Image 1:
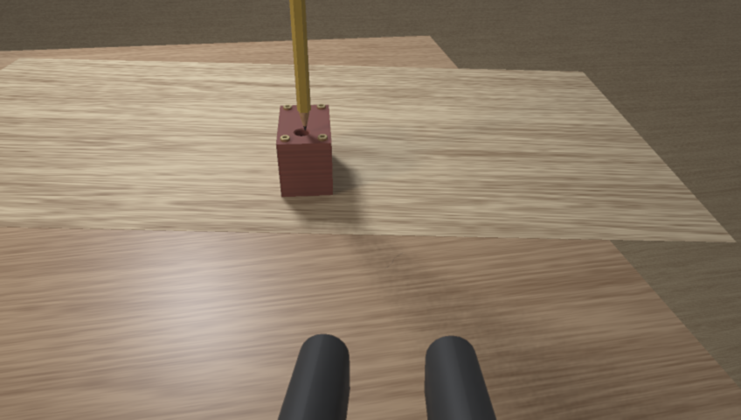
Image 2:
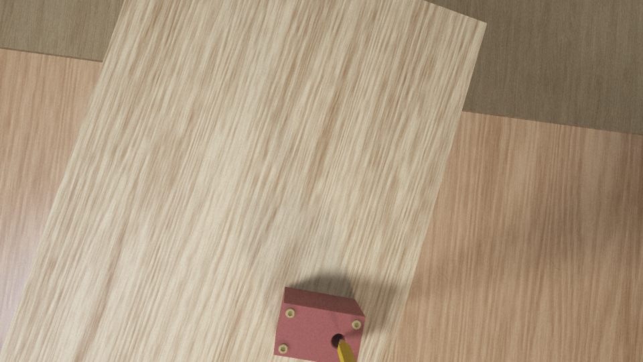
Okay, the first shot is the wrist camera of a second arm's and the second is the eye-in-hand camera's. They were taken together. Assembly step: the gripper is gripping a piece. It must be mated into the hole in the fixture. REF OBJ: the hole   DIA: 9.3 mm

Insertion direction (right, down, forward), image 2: [-0.09, 0.03, 1.00]
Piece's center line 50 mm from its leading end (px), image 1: (300, 53)
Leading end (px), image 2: (340, 338)
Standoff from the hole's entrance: 1.7 mm
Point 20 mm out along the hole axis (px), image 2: (343, 354)
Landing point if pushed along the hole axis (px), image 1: (305, 132)
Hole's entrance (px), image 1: (301, 132)
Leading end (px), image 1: (305, 130)
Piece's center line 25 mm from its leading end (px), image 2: (346, 356)
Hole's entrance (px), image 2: (338, 341)
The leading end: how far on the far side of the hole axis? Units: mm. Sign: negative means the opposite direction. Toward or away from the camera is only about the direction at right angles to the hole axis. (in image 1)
-0.8
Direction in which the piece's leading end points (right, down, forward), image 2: [-0.09, 0.03, 1.00]
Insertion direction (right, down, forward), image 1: [-0.02, 0.80, 0.60]
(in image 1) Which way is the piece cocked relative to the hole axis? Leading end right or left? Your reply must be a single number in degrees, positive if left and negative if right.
0
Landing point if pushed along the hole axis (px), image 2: (340, 337)
